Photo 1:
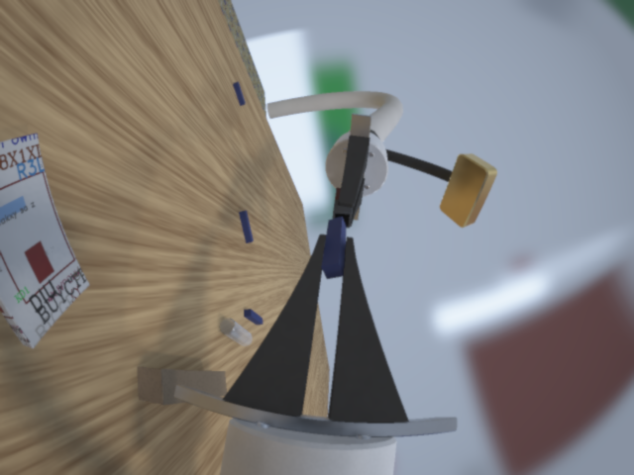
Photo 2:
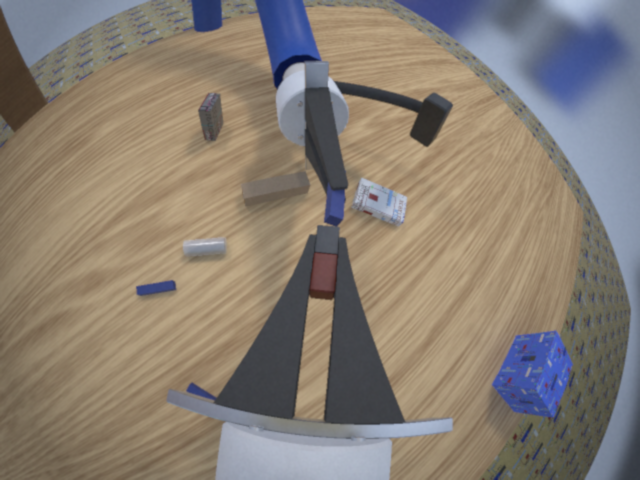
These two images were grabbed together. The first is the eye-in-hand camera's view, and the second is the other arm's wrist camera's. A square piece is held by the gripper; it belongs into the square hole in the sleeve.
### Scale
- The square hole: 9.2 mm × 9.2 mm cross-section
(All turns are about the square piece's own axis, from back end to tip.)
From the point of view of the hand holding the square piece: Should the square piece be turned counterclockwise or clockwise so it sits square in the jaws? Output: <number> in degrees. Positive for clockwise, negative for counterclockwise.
22
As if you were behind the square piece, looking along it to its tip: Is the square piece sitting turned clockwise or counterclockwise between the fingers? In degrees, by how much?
22° counterclockwise
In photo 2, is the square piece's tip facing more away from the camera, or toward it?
toward
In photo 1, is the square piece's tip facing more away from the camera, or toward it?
away
